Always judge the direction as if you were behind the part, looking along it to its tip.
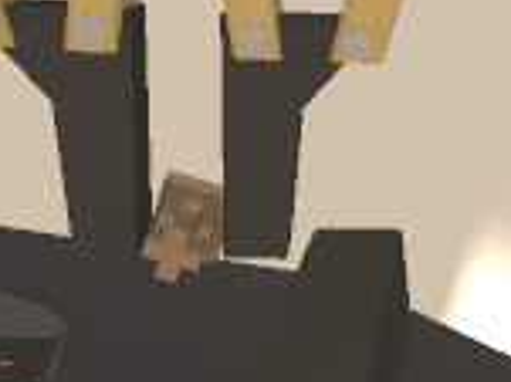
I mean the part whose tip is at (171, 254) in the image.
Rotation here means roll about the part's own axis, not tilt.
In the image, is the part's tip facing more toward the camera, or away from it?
Toward
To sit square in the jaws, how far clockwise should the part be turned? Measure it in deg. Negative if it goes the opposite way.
16
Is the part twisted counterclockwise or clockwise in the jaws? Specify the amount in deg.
16 degrees counterclockwise
